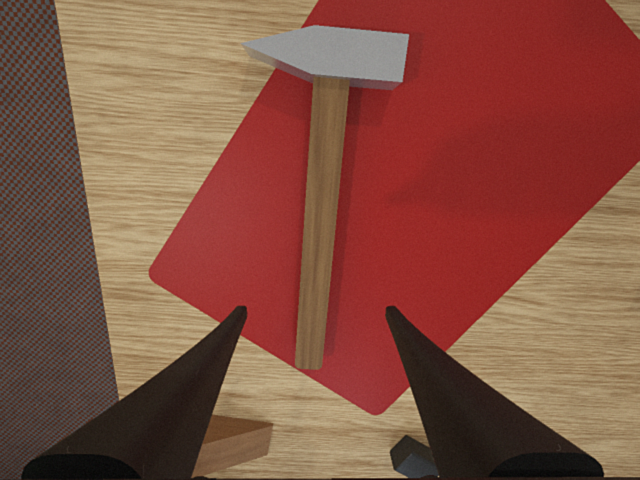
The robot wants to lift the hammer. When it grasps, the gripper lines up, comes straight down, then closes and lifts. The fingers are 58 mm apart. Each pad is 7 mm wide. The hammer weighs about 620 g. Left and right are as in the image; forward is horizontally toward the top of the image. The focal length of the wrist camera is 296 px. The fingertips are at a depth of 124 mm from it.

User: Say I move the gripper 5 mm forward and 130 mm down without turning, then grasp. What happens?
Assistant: It swings in the fingers, since they grip too far from its center of mass.

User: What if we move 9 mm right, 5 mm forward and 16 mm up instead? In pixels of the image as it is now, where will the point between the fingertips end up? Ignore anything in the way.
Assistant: (342, 322)

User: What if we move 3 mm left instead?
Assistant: (309, 311)

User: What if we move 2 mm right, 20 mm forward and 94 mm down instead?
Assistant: (320, 217)

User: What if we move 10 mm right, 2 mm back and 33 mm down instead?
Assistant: (336, 283)

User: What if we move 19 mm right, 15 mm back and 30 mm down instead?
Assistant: (353, 306)

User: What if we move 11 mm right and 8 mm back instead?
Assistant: (341, 329)

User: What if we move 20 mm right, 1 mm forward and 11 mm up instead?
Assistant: (367, 325)

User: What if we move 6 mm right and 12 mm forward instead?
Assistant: (331, 286)
